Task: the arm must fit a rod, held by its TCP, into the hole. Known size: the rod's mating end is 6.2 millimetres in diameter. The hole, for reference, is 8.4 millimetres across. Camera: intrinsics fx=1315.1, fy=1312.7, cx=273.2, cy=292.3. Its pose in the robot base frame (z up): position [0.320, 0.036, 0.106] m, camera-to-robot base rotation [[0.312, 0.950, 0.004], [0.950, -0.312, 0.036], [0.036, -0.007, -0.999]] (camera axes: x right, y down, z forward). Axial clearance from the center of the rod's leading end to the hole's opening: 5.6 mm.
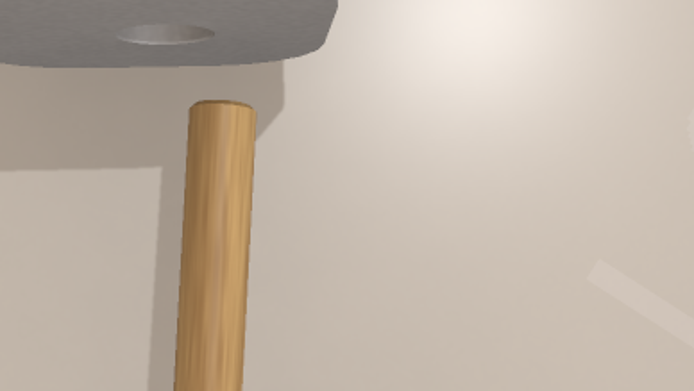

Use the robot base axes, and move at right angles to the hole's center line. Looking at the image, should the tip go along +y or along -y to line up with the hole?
-y
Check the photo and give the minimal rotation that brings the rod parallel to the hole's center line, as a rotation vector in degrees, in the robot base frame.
[1, 3, 4]
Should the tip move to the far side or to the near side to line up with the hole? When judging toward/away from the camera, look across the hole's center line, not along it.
near side
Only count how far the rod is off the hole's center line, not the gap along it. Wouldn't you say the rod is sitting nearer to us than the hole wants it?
No
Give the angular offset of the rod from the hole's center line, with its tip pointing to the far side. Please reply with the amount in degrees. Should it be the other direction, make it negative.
3.4
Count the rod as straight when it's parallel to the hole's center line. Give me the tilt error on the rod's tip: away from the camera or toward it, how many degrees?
Away from the camera, 3.4°
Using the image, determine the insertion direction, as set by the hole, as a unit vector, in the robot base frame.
[-0.96, 0.29, 0.00]
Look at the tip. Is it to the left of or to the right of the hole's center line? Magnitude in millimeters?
right, 5.0 mm
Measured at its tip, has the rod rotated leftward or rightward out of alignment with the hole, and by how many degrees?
Rightward, 4.5°
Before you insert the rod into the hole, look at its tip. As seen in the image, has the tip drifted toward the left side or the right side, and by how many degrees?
The right side, 4.5 degrees
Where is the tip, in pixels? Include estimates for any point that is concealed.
[223, 105]
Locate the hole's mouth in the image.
[165, 34]
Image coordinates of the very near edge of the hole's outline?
[163, 24]
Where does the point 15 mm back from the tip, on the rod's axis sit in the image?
[214, 268]
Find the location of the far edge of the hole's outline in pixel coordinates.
[166, 44]
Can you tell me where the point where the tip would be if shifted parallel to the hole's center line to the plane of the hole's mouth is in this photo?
[221, 45]
